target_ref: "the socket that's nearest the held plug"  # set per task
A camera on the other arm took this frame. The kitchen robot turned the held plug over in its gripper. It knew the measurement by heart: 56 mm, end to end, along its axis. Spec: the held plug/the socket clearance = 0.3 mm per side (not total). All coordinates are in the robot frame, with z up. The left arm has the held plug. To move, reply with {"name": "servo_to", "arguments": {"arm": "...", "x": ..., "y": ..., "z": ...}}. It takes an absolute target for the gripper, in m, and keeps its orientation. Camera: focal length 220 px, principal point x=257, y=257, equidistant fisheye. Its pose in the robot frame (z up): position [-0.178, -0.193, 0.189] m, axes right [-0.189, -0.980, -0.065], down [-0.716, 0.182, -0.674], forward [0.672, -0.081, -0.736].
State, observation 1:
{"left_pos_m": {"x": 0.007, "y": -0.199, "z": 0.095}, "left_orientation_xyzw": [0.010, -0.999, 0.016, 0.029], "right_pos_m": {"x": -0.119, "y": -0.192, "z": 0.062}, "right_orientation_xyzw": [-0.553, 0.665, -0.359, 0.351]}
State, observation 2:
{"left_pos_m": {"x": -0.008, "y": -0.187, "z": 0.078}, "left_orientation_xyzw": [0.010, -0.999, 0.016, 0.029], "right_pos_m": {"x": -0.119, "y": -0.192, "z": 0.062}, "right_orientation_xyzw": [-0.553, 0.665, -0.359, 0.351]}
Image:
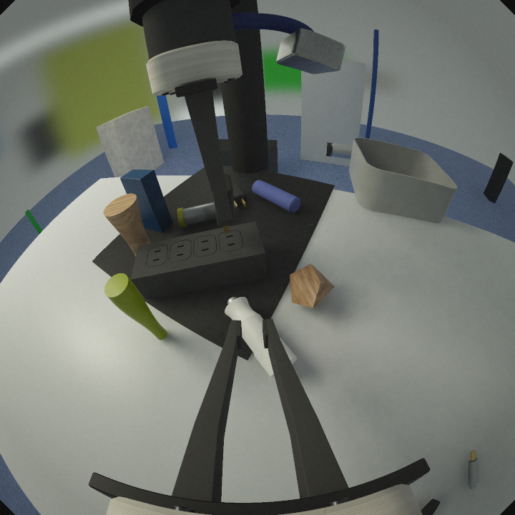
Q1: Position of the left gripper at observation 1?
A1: {"x": 0.007, "y": -0.199, "z": 0.095}
